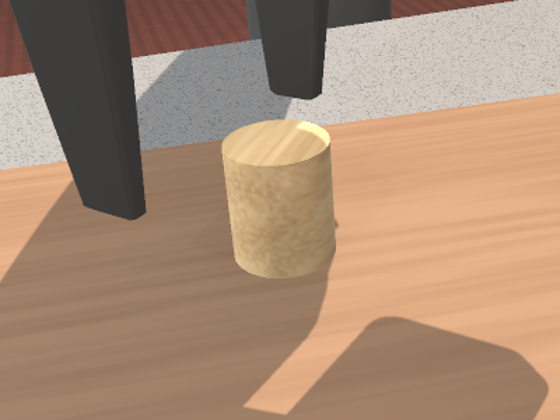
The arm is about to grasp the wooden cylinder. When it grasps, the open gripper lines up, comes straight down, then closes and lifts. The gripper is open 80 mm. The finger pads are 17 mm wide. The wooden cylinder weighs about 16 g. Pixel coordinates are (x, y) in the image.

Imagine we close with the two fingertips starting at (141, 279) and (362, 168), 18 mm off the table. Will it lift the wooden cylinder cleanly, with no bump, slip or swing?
Yes.
